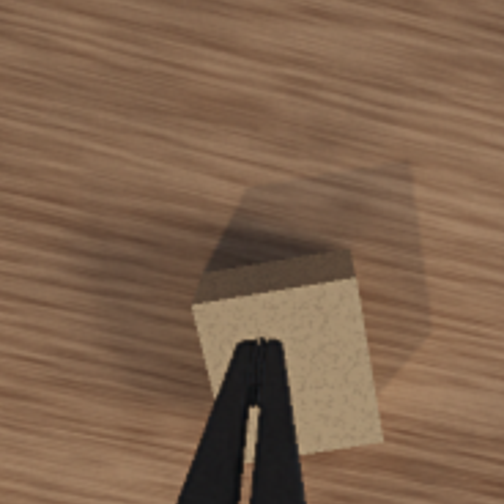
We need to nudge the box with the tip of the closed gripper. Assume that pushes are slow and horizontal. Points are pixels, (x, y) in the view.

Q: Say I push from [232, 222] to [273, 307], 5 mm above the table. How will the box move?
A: It slides along with almost no turn.
